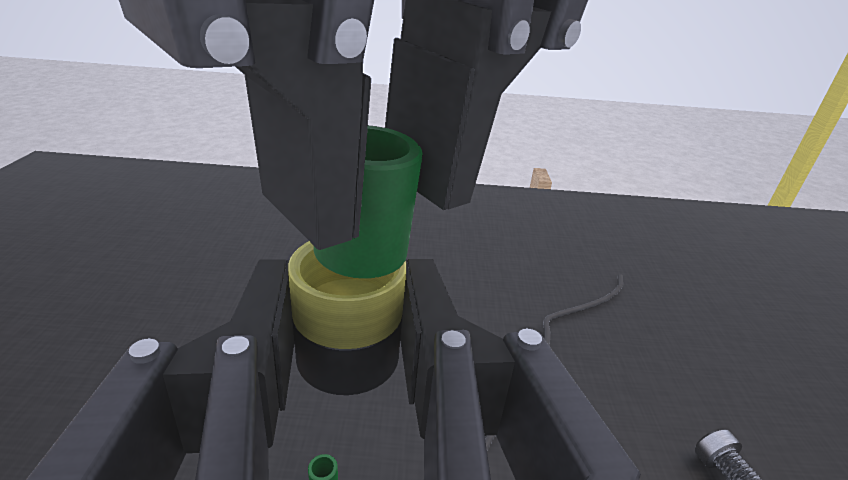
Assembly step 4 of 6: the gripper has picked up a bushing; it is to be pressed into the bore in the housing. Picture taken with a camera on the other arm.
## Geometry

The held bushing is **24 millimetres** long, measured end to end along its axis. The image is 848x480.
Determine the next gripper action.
Tilt the bushing's rear end 3 degrees to the left, pivoting on its leading end. Shift the bushing 3 mm to the left and 5 mm further from the camera. Then guide it straight in.

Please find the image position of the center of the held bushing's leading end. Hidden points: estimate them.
(360, 249)

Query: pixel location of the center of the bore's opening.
(348, 262)

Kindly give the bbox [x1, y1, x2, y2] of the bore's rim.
[299, 237, 395, 291]

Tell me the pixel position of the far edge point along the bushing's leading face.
(360, 224)

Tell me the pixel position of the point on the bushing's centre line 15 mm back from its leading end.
(366, 187)

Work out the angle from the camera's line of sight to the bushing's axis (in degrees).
55

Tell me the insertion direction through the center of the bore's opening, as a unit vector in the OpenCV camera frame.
[-0.08, 0.84, 0.54]

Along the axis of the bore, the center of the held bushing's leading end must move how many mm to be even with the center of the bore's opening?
7 mm

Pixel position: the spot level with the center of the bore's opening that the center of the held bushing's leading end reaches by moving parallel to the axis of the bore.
(360, 274)

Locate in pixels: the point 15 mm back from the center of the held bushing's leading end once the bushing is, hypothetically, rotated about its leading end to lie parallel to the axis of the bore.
(362, 186)
